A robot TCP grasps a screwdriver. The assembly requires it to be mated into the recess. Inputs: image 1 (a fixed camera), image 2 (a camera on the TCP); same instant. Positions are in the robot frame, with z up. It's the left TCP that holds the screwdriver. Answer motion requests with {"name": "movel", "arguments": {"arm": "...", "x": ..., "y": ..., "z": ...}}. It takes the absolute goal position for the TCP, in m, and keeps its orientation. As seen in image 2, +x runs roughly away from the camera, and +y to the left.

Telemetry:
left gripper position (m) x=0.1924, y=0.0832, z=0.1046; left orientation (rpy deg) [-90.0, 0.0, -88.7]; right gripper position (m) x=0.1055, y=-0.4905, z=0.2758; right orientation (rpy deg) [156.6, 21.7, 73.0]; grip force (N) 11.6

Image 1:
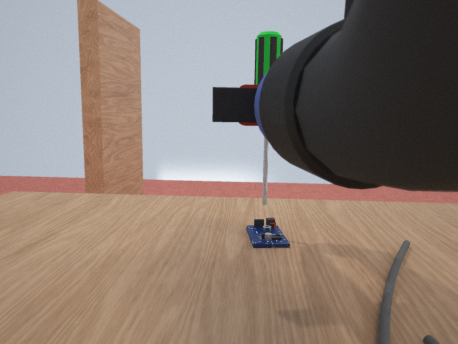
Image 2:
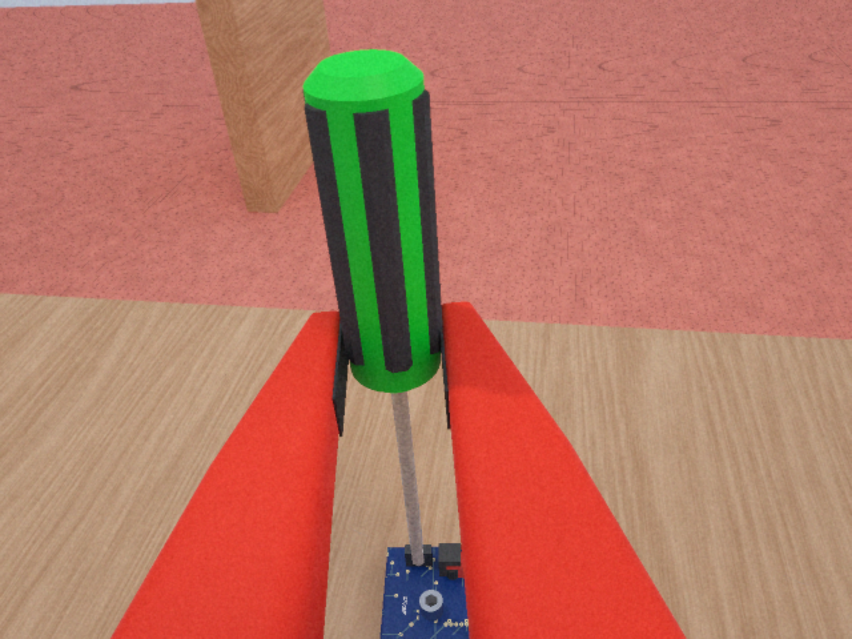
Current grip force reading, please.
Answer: 11.6 N
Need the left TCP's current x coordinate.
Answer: 0.1924
